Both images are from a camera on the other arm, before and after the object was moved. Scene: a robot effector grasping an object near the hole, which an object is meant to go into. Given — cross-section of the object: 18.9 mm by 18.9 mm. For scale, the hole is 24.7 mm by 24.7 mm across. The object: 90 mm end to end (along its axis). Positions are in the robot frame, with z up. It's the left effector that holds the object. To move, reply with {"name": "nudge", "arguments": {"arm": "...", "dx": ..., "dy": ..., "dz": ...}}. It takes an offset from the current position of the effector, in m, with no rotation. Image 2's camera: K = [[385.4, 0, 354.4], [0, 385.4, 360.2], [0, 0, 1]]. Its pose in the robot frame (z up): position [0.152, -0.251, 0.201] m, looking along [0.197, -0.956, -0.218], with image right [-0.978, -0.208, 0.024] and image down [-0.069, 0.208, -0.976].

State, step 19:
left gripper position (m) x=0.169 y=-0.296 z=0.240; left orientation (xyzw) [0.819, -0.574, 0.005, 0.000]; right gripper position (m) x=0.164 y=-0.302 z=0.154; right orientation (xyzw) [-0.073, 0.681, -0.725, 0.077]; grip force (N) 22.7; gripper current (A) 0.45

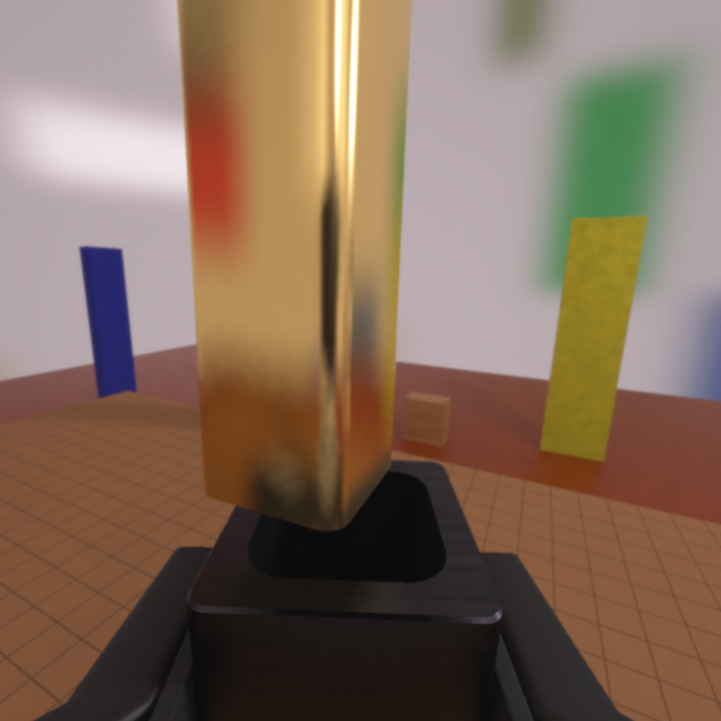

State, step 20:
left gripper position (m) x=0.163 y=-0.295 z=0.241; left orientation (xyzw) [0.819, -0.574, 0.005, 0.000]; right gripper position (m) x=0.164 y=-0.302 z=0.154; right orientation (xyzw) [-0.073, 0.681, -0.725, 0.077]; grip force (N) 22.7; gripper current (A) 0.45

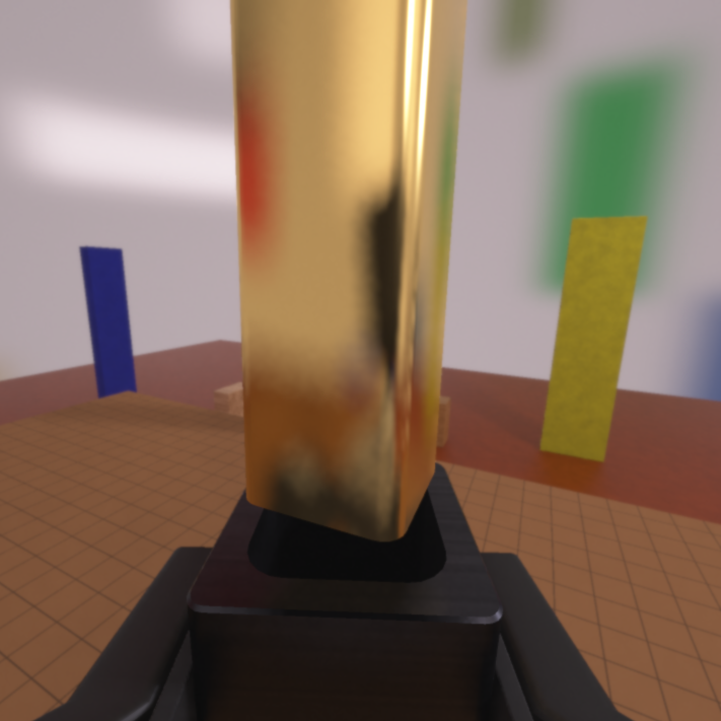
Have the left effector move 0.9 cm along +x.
{"name": "nudge", "arguments": {"arm": "left", "dx": 0.009, "dy": 0.000, "dz": 0.000}}

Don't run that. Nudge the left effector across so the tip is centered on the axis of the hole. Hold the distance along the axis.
{"name": "nudge", "arguments": {"arm": "left", "dx": 0.001, "dy": -0.005, "dz": 0.000}}

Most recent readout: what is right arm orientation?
[-0.073, 0.681, -0.725, 0.077]

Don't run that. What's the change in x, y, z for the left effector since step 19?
x=-0.006 y=0.001 z=0.001
